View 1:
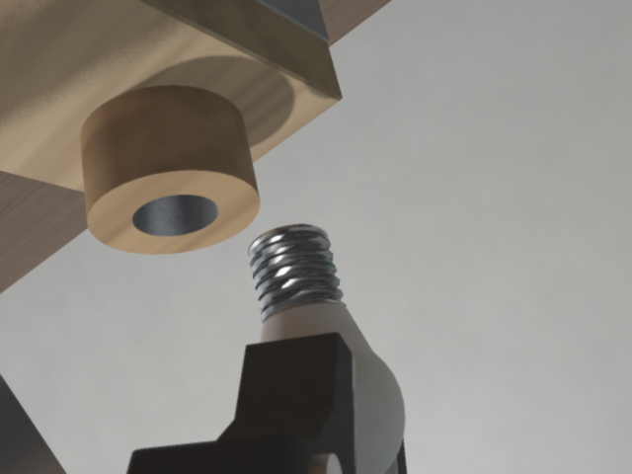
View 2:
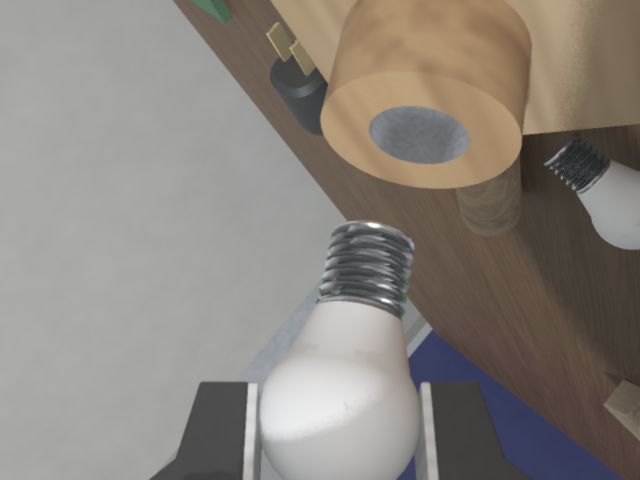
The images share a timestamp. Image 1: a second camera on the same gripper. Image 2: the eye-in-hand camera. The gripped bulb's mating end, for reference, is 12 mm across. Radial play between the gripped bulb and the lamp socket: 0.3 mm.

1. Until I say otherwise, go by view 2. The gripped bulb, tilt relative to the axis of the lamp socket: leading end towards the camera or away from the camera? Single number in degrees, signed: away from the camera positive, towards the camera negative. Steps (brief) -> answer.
If it were straight, the gripped bulb would be seen about 65° from end-on
It's seen about 65° from end-on
Its tail end leans 65 - 65 = 0°
Answer: 0

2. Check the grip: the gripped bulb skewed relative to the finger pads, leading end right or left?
right

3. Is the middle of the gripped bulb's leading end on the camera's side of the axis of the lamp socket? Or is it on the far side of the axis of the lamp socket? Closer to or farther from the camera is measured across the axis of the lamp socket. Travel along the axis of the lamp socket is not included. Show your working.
View 2: leading end at (373, 238), lamp socket at (418, 136)
View 1: leading end at (288, 242), lamp socket at (176, 216)
Let g be the gap along the axis, d the offset away from view 2's camera, and s the offset to the right in view 2
s ≈ -3.2 mm
In view 2 it looks 14.8 mm out along the axis: 0.83 g + 0.56 d + 0.01 s = 14.8
In view 1 it looks 14.9 mm across the axis (right is positive): 0.93 d - 0.37 s = 14.9
Solving: g = 7.9 mm, d = 14.7 mm
Answer: far side
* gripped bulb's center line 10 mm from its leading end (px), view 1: (302, 307)
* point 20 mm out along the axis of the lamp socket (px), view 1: (195, 346)
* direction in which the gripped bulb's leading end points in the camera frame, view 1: [-0.21, -0.88, 0.42]
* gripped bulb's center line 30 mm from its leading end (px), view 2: (330, 456)
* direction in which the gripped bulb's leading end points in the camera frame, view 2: [0.21, -0.89, 0.41]
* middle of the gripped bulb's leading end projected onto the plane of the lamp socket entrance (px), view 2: (383, 189)
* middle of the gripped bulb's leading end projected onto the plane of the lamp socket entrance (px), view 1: (277, 194)
